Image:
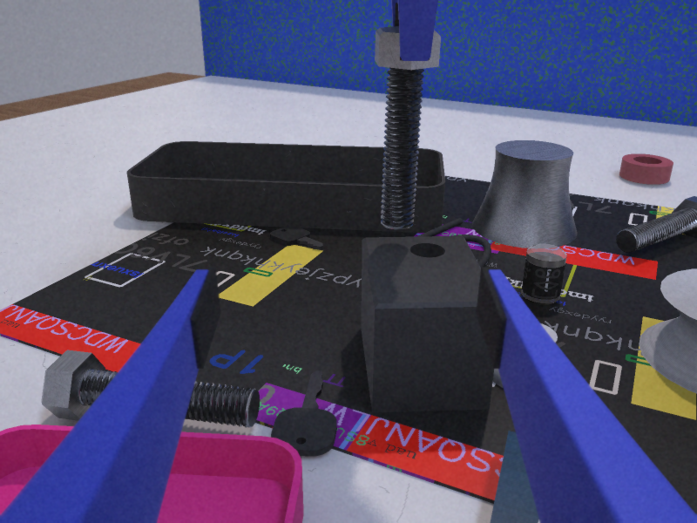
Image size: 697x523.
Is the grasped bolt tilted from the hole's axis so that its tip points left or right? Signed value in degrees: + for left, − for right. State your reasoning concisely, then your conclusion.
Tip at (396, 223)
50 mm back along its center line: (402, 118)
If it were straight, that would be at (401, 117)
The difference has a component of 1.9 px right
At about 2.29 px/mm, that's 1.9 / 2.29 = 0.8 mm
Its upper end leans asin(0.8 / 50) = 1° that way, so its tip points left
=> 1
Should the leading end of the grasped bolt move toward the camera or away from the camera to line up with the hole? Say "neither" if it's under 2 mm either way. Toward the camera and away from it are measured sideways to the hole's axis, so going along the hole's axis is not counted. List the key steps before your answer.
Tip at (396, 223), hole at (427, 250)
Gap along the axis ≈ 11.0 mm
Pushed straight in, it lands at (396, 245)
Its miss has a component of 3.4 px away from the camera
Scale that way ≈ 0.85 px/mm
Offset = 3.4 / 0.85 = 4.0 mm
=> toward
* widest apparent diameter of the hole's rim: 35 px
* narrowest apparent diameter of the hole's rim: 14 px
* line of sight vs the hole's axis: 66°
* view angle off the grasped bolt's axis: 66°
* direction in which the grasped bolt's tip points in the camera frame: [-0.02, 0.89, 0.46]
